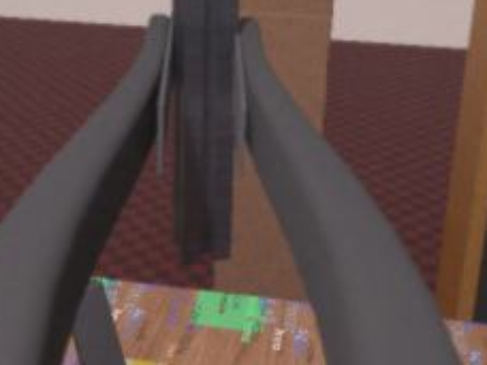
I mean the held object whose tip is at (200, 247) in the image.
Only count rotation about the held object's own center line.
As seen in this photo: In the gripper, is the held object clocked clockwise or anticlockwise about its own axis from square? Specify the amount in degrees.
15 degrees anticlockwise

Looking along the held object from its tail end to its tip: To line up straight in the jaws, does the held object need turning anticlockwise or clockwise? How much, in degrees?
15 degrees clockwise
